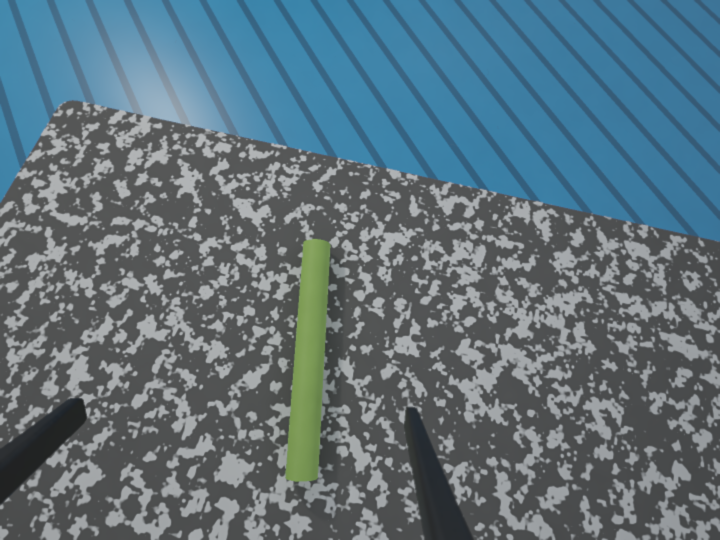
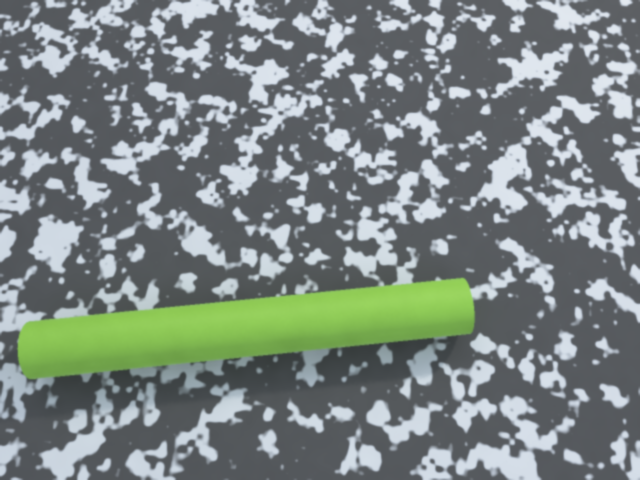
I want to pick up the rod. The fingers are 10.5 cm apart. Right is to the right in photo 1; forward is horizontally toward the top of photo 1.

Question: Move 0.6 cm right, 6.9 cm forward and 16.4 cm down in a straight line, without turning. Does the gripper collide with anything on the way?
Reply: Yes
